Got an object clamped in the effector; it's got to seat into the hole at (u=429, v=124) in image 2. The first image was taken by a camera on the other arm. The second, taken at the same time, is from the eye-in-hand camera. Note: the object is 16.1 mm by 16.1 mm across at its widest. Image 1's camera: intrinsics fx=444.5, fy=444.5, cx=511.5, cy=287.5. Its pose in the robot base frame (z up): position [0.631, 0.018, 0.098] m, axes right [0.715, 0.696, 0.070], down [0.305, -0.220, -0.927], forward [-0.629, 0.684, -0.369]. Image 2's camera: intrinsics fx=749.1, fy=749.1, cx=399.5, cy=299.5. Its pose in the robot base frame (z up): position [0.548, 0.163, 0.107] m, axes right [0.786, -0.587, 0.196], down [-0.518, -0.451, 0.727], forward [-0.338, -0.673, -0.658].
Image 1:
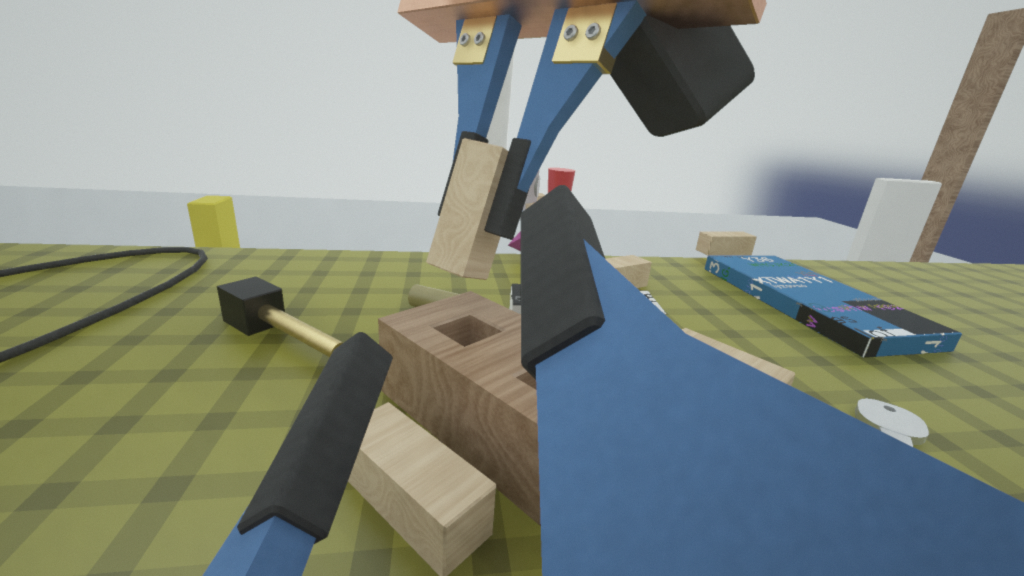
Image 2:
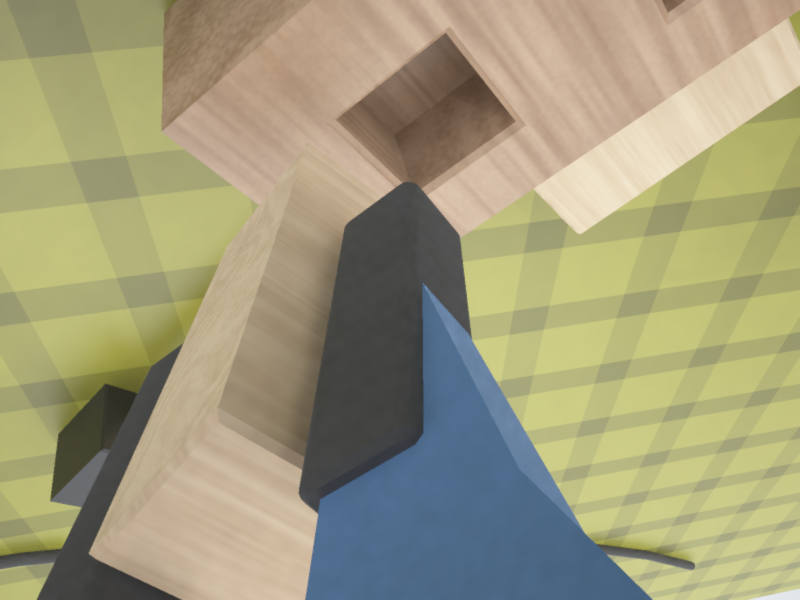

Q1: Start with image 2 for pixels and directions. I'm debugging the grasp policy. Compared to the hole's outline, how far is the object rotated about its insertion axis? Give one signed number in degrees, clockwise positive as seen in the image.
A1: -13°
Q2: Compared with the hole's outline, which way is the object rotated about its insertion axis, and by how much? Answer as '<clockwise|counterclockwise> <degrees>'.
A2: counterclockwise 13
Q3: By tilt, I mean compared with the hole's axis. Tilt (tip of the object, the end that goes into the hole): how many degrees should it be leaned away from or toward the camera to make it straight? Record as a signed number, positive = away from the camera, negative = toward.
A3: -18°
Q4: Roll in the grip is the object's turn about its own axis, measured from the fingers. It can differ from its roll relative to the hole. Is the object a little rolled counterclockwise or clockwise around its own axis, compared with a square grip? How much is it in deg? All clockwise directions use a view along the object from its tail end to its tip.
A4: Counterclockwise, 13°
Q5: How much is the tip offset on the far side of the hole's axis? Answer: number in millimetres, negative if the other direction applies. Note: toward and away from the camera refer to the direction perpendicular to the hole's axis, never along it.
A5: +0.1
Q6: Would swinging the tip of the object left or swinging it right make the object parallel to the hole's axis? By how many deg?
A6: Left, 8°
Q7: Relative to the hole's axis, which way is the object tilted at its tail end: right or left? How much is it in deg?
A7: Left, 8°
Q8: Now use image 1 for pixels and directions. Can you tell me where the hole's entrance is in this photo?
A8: [467, 327]
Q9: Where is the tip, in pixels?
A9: [457, 272]
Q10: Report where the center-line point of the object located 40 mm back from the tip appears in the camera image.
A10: [490, 161]
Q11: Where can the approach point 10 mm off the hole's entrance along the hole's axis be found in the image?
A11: [468, 300]
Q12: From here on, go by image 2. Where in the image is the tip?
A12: [325, 235]
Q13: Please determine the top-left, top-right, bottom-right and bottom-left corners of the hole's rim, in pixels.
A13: [336, 123], [447, 36], [517, 125], [415, 198]
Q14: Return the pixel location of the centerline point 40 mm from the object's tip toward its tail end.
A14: [268, 500]
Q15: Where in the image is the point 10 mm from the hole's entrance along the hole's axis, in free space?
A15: [448, 173]
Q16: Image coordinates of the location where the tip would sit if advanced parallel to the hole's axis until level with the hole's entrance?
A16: [311, 160]
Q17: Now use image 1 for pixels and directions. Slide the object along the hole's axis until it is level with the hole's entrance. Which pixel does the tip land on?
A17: [456, 308]
